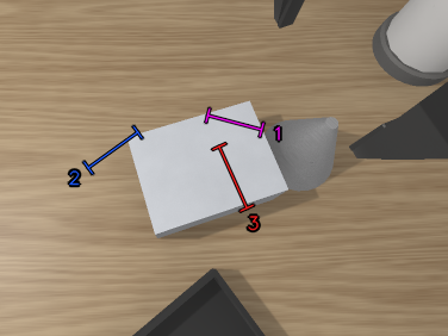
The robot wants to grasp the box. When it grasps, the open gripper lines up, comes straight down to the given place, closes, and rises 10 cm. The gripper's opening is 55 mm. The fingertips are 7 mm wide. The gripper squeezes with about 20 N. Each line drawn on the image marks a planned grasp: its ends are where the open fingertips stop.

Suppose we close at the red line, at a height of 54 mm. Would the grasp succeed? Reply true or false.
false
